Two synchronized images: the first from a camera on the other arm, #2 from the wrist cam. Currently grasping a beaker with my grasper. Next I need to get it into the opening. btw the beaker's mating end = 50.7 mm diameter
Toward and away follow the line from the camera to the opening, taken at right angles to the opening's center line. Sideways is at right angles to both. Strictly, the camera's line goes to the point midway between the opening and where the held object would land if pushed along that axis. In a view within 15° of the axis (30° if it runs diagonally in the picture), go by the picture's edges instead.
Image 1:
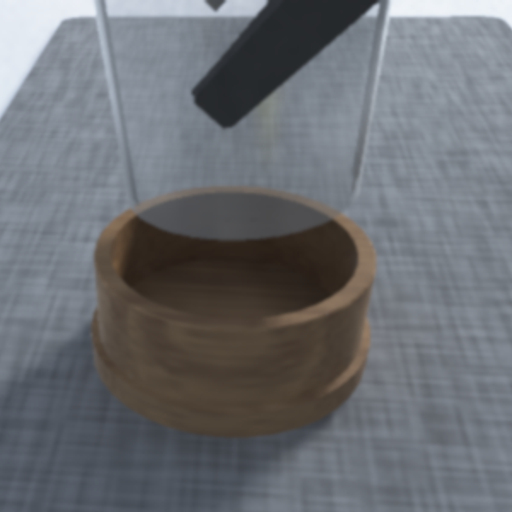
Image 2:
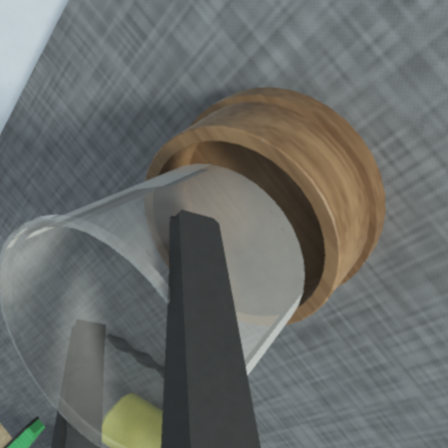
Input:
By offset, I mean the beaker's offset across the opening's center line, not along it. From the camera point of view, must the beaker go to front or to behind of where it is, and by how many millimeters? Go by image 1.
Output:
To front, 3.5 mm
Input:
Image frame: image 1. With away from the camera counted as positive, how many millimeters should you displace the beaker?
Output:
-3.5 mm
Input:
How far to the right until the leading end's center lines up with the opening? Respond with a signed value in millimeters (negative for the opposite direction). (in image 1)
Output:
-1.1
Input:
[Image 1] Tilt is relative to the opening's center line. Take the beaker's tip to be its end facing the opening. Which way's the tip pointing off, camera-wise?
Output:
Toward the camera.
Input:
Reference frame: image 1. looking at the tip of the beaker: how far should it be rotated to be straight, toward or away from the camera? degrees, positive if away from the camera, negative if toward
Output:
+3°
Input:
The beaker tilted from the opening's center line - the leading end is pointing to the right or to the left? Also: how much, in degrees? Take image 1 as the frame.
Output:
4 deg right
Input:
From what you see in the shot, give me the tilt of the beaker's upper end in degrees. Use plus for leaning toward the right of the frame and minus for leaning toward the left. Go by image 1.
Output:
-4°
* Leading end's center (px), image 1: (241, 187)
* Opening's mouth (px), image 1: (232, 248)
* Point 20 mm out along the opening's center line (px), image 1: (237, 165)
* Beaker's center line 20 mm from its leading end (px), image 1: (241, 94)
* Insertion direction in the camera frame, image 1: [0.03, 0.74, 0.67]
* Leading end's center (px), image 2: (216, 254)
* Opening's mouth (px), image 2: (231, 233)
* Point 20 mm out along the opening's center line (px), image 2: (192, 268)
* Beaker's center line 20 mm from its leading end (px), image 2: (172, 288)
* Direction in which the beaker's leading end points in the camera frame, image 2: [0.62, -0.41, 0.67]
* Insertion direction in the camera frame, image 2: [0.61, -0.48, 0.64]
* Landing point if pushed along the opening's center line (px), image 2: (241, 231)
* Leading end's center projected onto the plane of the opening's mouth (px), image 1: (238, 240)
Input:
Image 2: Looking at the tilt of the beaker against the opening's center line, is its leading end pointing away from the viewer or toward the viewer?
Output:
Away
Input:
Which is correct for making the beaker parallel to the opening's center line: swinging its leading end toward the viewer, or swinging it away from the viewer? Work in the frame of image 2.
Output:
Toward
